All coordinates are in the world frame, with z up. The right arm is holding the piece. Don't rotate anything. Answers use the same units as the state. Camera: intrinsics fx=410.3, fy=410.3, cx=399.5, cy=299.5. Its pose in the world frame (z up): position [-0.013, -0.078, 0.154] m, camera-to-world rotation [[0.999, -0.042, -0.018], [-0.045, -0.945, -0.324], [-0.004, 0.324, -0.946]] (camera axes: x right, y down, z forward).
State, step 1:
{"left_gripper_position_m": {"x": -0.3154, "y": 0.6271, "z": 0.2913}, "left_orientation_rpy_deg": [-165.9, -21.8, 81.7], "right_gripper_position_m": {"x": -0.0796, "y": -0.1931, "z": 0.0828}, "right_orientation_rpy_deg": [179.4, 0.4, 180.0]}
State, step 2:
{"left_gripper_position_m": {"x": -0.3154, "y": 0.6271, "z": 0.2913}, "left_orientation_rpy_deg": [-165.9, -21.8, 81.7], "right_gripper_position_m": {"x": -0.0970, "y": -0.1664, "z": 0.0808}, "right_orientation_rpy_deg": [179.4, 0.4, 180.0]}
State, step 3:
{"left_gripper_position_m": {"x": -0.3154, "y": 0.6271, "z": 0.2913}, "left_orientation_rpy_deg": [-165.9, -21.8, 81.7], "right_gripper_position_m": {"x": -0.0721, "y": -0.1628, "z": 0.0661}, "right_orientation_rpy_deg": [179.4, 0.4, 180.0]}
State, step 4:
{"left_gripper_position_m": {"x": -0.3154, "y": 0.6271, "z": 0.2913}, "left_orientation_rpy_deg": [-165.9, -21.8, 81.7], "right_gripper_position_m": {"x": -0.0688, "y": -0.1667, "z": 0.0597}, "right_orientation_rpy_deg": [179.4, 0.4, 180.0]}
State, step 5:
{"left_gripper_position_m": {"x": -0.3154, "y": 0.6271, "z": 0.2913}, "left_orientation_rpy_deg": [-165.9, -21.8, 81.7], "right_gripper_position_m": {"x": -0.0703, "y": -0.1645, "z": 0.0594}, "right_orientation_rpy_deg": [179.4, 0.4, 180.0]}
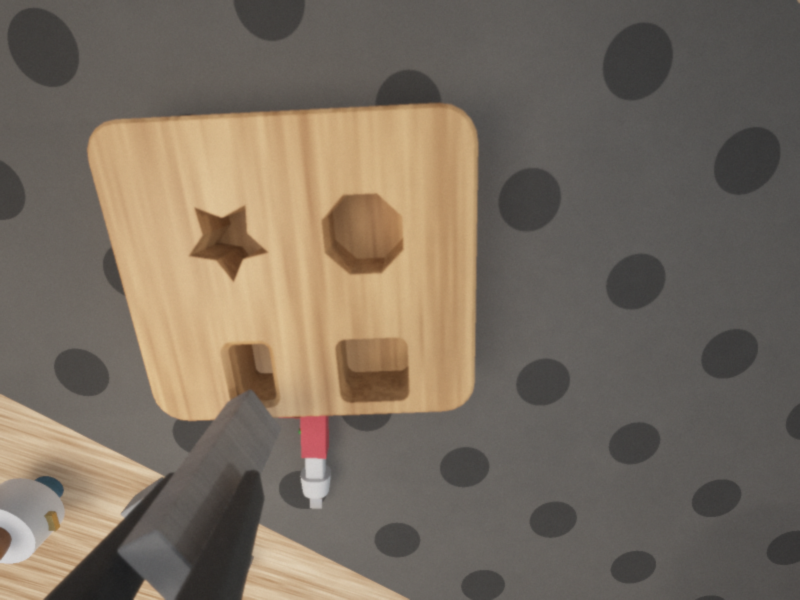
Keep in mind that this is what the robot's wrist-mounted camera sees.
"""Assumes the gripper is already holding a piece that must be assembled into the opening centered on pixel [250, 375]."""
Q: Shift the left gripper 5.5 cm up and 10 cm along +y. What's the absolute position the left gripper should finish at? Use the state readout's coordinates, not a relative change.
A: {"x": -0.3154, "y": 0.7271, "z": 0.3463}
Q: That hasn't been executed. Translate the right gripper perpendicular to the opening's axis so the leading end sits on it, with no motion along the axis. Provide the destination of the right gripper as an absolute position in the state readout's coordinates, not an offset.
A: {"x": -0.0692, "y": -0.1481, "z": 0.0594}
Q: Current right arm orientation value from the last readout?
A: [179.4, 0.4, 180.0]
